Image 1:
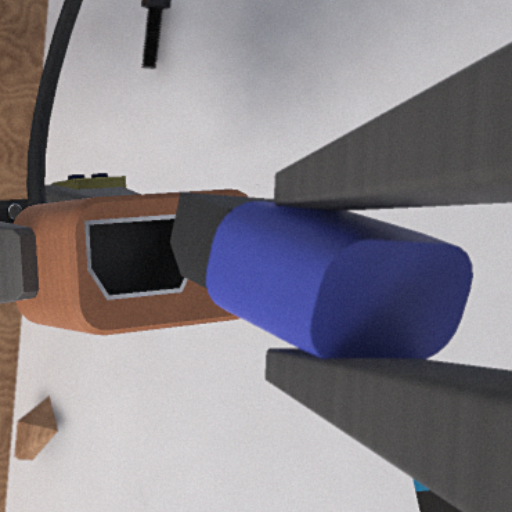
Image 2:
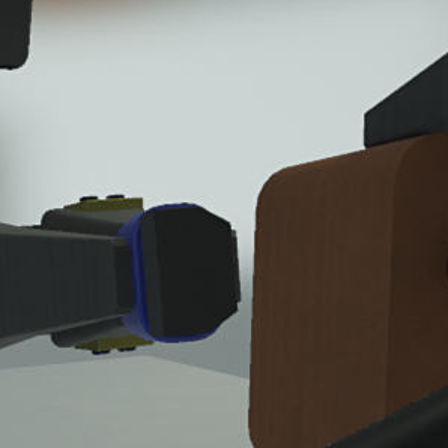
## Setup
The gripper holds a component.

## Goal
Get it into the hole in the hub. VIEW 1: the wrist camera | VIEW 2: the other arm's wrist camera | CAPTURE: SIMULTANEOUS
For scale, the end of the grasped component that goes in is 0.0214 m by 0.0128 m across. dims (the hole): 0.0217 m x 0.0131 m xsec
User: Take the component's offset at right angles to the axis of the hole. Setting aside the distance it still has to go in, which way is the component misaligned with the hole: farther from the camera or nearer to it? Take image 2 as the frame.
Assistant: Nearer

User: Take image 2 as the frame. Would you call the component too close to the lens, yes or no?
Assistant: Yes
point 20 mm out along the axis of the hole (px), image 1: (207, 257)
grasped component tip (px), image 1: (229, 236)
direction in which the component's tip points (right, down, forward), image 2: [0.07, 0.04, -1.00]
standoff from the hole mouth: 28 mm
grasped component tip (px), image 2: (197, 270)
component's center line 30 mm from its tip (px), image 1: (378, 296)
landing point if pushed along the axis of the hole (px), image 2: (300, 263)

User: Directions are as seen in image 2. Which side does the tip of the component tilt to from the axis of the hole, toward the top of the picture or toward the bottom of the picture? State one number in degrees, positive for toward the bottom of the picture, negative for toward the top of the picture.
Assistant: -1

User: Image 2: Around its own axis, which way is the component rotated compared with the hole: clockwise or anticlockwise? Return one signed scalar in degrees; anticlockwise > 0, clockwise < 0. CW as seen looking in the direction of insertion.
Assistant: -7
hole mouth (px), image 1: (142, 256)
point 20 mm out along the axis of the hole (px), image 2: (240, 278)

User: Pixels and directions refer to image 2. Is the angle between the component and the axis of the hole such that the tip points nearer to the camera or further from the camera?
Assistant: nearer

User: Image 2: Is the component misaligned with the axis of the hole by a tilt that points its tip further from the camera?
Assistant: no
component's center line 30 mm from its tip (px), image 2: (157, 276)
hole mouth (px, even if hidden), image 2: (319, 274)
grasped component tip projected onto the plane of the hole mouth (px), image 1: (134, 239)

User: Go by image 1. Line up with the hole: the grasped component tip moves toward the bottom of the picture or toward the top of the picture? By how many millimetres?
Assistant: down, 3 mm
